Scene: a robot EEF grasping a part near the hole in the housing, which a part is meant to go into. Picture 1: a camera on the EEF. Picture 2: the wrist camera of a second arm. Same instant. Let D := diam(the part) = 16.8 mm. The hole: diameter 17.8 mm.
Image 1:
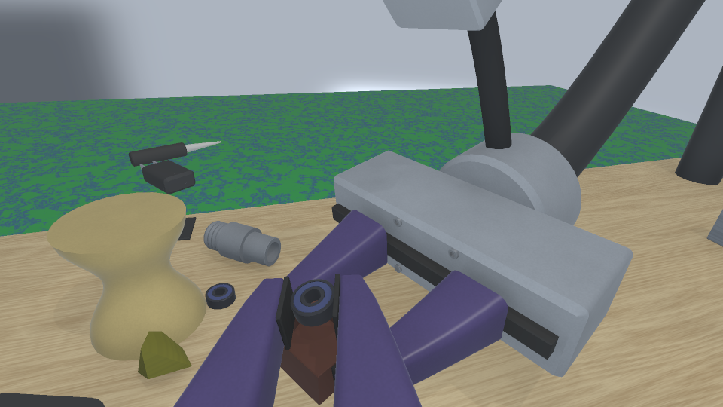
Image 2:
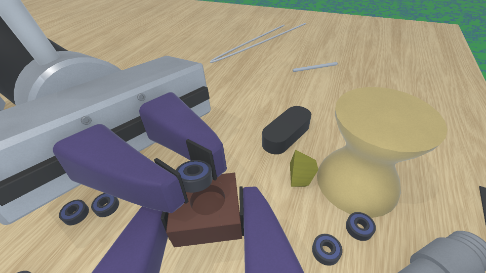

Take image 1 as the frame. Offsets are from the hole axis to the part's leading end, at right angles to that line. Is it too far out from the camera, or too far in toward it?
Too far in toward the camera, 5.0 mm.

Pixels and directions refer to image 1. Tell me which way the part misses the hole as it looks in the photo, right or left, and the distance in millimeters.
Right, 0.8 millimeters

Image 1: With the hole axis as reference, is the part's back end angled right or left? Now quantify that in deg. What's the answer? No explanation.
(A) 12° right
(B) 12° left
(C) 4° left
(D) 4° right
B

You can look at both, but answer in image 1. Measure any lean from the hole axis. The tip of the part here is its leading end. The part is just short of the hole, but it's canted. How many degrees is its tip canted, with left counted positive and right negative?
-12°

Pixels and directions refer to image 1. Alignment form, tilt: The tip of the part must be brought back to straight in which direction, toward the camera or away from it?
The tip must be brought back 6° toward the camera.

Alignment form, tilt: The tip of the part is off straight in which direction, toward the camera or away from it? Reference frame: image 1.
The tip is off straight by 6° away from the camera.
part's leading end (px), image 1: x=316, y=307
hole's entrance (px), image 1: x=315, y=322
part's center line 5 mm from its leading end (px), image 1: x=313, y=298
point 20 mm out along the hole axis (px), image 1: x=313, y=283
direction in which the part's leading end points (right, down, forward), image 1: [0.18, 0.80, 0.58]
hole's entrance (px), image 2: x=207, y=199
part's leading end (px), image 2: x=194, y=180
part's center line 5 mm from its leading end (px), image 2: x=193, y=172
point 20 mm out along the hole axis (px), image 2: x=201, y=174
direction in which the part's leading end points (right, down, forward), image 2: [0.00, 0.87, 0.49]
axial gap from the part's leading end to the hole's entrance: 13.0 mm
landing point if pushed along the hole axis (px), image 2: x=199, y=196
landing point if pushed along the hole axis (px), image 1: x=317, y=331

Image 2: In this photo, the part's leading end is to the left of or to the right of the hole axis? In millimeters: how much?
3.7 mm left

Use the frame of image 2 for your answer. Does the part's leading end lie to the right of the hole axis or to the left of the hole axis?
left
